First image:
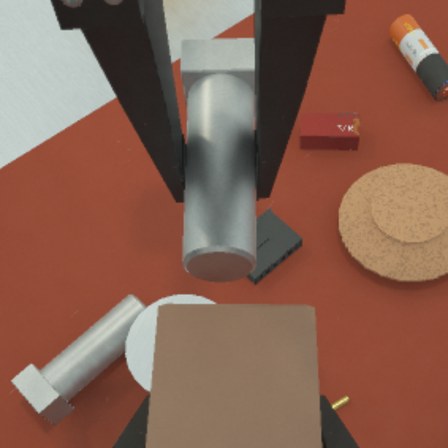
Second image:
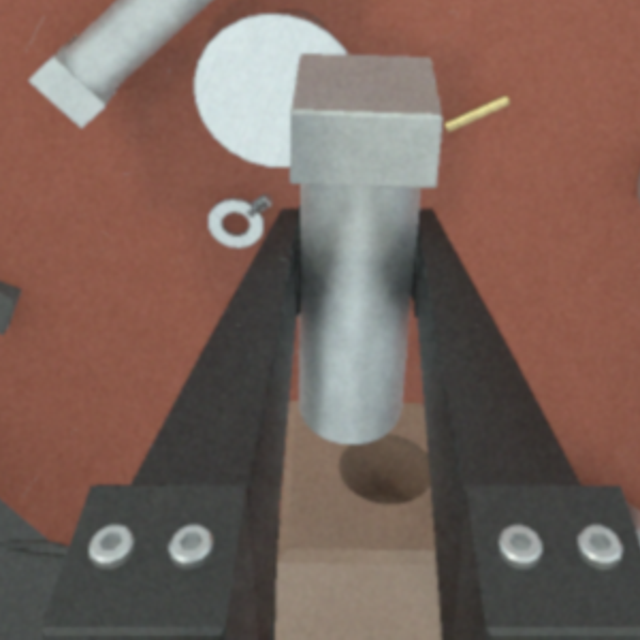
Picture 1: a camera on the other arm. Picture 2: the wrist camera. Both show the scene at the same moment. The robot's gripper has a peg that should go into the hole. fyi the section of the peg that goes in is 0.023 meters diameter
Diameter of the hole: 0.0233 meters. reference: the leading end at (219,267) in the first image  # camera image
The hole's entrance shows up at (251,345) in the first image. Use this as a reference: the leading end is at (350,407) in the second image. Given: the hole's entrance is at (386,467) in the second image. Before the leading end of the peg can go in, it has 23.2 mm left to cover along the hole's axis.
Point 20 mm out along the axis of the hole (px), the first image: (251,288)
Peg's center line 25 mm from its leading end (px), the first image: (220,198)
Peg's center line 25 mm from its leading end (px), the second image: (354,321)
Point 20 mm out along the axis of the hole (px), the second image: (391,400)
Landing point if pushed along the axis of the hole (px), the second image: (345,487)
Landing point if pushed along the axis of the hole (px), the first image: (217,334)
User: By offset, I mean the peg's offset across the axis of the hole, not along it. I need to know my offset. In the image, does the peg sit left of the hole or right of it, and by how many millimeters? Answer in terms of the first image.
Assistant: Left of it, 10.2 mm
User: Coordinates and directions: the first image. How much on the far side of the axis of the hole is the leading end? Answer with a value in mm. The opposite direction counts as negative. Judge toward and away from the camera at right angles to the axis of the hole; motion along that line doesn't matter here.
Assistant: -6.4
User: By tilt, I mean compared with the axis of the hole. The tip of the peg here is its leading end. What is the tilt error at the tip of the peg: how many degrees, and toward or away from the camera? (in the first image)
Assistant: 6° away from the camera
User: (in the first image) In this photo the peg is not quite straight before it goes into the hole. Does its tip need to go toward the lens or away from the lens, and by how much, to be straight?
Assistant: Toward the lens, 6°
